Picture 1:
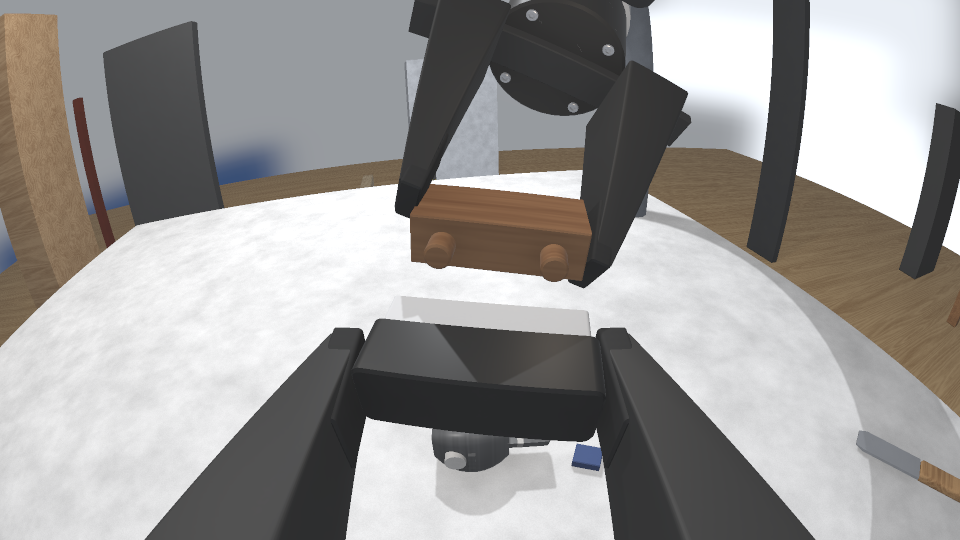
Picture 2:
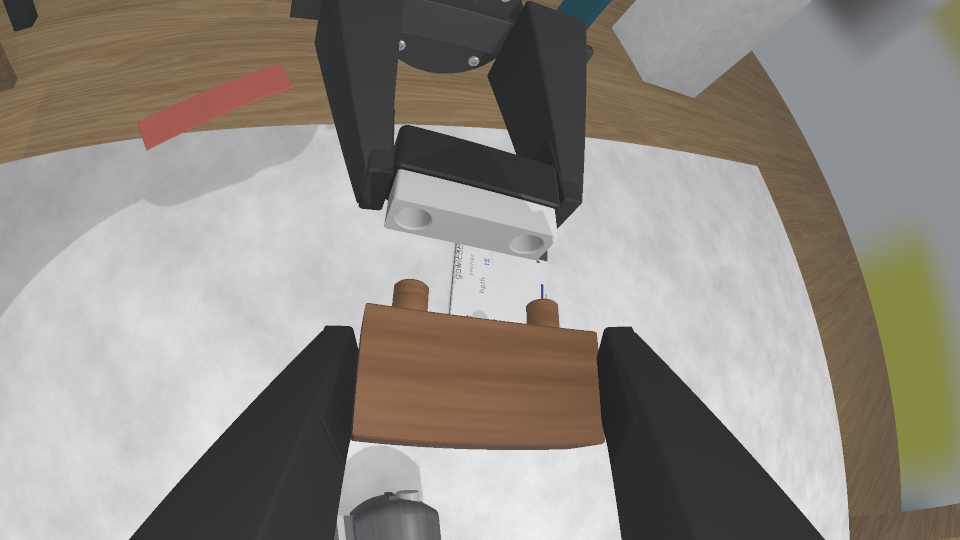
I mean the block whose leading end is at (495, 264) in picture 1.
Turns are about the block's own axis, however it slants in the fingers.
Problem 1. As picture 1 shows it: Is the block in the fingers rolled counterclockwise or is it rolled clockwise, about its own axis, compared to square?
Counterclockwise
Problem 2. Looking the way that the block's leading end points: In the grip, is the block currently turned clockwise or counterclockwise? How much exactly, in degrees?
Clockwise, 18°
